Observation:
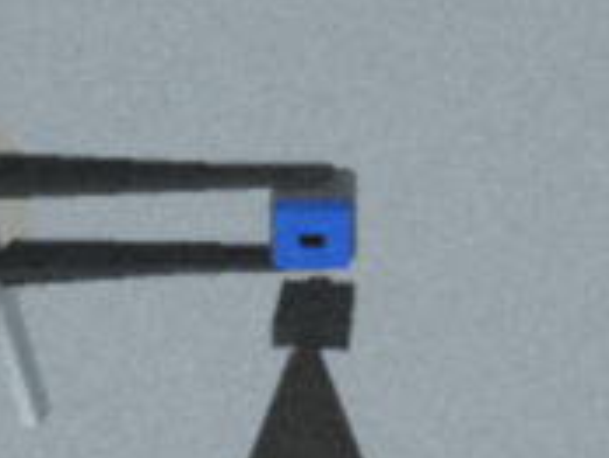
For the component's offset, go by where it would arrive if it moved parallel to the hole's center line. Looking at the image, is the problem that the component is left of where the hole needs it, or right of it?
It's right of it.
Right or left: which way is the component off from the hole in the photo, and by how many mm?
Right, 3 mm
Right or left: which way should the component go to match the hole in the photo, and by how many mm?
Left, 3 mm
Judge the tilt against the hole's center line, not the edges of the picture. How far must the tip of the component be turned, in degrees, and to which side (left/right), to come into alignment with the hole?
3 degrees, left
